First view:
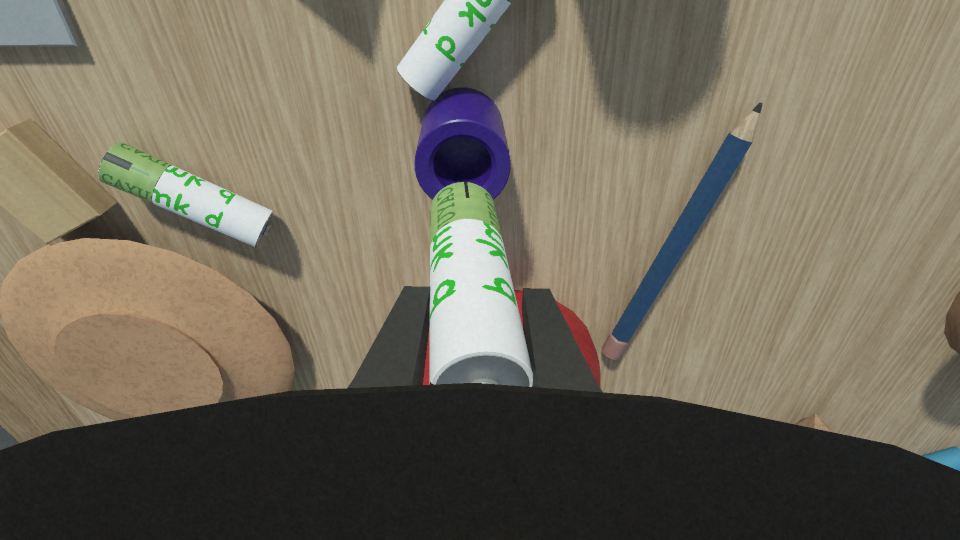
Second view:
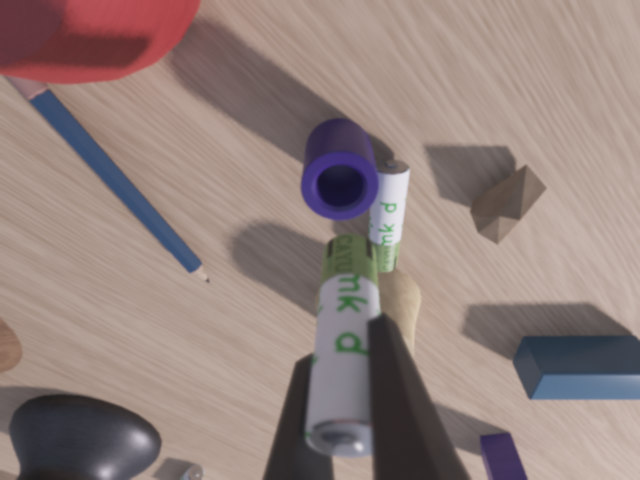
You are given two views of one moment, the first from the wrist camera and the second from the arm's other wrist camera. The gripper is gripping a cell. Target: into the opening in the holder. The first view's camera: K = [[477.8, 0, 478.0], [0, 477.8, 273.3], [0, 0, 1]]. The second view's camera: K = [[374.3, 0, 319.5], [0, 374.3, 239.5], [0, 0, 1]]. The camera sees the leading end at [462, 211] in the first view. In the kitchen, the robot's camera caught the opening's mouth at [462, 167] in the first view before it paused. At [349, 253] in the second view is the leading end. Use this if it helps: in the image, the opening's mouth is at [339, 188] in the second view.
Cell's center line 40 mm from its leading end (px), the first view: [476, 337]
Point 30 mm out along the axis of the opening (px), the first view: [462, 221]
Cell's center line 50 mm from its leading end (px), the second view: [346, 441]
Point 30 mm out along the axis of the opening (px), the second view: [341, 240]
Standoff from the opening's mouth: 31.8 mm
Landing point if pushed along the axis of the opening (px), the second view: [345, 195]
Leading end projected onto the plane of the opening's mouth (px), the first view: [463, 155]
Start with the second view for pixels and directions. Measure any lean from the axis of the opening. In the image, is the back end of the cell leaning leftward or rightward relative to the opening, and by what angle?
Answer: Leftward, 3°
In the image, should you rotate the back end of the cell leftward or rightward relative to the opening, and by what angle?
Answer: Rightward, 3°
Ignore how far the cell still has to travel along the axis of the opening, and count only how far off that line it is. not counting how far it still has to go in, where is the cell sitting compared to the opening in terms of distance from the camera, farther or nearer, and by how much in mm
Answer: farther, 3.0 mm
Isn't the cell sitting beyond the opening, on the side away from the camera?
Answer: Yes
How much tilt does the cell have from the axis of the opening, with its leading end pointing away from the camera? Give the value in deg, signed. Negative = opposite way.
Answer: -2
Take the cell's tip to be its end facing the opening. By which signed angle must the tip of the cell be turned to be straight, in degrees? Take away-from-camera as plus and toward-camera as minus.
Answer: +2°
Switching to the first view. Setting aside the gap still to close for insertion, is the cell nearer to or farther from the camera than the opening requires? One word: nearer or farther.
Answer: nearer
